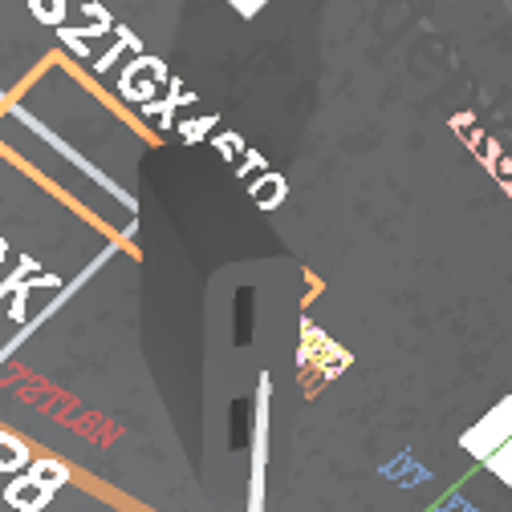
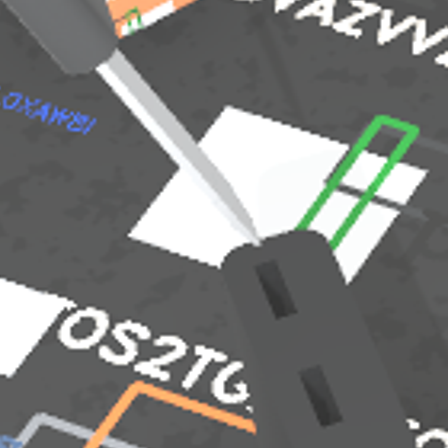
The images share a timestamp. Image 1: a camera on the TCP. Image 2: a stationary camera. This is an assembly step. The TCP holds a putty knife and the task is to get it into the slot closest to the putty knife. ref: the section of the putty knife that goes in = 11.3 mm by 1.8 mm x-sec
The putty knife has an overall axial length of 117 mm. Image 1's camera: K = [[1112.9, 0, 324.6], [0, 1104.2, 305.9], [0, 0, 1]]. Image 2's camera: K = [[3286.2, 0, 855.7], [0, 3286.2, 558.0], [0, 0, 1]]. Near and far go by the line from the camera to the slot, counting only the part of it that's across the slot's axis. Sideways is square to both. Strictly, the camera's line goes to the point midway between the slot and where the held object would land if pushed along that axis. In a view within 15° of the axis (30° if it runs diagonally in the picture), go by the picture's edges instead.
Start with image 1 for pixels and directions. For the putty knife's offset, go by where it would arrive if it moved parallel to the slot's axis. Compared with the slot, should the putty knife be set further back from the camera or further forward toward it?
Further forward
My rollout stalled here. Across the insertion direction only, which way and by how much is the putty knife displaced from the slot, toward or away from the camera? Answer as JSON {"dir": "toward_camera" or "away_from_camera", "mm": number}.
{"dir": "away_from_camera", "mm": 1.8}
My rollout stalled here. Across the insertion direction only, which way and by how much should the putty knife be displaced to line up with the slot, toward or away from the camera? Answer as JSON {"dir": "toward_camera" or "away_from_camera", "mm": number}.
{"dir": "toward_camera", "mm": 1.8}
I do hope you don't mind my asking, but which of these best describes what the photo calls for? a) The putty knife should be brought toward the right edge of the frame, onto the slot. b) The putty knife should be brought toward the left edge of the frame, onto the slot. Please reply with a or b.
a
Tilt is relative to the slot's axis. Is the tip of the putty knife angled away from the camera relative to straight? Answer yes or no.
yes
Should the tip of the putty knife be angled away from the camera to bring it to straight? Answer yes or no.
no
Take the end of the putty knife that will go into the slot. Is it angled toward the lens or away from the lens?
Away from the lens
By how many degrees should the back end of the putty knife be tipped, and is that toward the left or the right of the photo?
17°, toward the right.
